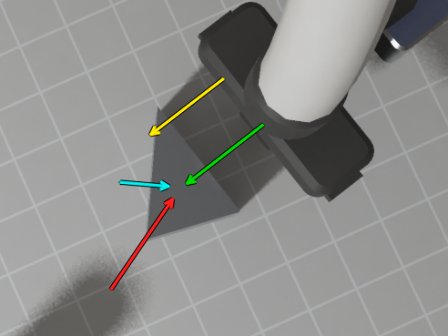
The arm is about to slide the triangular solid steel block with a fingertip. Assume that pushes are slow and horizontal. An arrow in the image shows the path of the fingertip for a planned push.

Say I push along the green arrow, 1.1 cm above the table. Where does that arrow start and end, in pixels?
From [262, 125] to [187, 183]

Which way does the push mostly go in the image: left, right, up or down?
left

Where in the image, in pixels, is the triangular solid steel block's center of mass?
[179, 188]

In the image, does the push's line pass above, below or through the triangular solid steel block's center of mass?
Through it

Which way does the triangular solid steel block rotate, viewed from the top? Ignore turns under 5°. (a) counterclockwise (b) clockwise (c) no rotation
c
